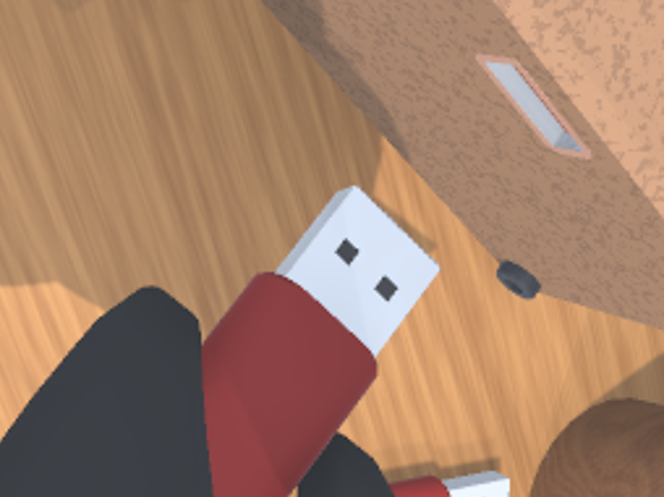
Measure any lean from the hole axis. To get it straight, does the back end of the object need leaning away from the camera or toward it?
Away from the camera

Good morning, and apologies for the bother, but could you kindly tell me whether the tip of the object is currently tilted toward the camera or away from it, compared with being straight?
Away

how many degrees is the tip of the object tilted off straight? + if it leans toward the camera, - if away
-9°

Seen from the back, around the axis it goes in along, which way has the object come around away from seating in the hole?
Counterclockwise

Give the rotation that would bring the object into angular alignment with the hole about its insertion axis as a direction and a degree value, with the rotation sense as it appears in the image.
clockwise 17 deg

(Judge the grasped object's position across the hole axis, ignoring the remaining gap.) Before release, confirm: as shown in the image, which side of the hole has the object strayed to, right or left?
Left

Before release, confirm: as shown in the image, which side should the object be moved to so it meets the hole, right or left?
Right

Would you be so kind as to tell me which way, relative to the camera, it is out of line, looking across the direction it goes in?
Away from the camera

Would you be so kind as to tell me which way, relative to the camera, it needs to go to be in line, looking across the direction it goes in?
Toward the camera

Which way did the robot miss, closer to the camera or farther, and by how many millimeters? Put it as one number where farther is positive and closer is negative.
+5.0 mm
